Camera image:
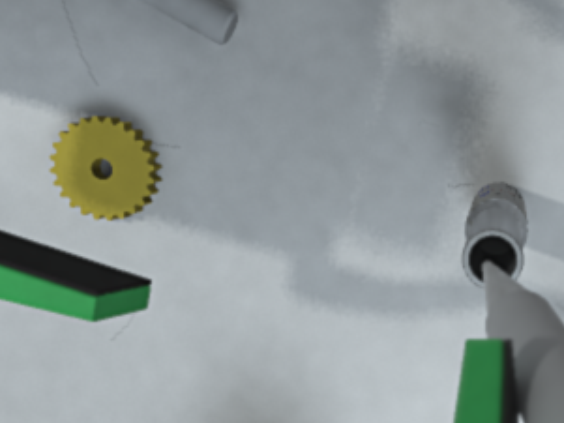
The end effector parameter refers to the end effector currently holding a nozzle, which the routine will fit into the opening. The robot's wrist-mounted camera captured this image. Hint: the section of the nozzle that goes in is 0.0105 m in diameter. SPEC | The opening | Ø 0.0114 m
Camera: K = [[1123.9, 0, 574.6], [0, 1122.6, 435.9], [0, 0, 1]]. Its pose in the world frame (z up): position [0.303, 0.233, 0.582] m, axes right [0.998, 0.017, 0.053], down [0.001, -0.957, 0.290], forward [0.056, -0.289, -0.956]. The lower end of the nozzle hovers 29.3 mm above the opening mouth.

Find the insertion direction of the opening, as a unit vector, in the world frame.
[0.00, 0.00, -1.00]

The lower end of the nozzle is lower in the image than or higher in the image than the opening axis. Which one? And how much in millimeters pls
2.8 mm higher

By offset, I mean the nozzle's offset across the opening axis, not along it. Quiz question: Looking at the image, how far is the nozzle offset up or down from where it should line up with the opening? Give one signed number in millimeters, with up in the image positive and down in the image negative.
+2.8 mm

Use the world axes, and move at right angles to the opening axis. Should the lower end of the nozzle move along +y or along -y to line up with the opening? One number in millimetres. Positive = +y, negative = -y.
-2.8

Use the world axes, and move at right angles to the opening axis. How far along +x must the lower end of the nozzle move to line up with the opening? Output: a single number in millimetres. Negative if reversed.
+0.6

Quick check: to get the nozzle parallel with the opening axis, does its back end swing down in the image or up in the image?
up

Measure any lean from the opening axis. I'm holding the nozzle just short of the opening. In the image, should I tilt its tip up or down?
Down

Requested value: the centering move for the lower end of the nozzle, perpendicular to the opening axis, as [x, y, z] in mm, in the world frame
[0.6, -2.8, 0.0]

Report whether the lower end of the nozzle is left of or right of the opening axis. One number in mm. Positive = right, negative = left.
-0.5

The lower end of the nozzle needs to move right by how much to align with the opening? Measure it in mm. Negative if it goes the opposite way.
+0.5

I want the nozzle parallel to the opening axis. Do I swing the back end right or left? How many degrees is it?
7° left

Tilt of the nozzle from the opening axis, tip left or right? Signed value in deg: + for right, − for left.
-7

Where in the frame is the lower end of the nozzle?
[487, 266]

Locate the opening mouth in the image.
[492, 260]

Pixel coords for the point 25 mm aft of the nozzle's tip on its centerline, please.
[501, 290]

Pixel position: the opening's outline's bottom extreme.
[493, 284]

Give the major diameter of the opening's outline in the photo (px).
50

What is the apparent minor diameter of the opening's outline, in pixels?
49

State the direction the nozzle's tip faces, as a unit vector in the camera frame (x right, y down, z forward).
[-0.18, -0.32, 0.93]

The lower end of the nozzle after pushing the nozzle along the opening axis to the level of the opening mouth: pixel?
[490, 247]

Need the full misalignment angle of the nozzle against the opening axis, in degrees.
7
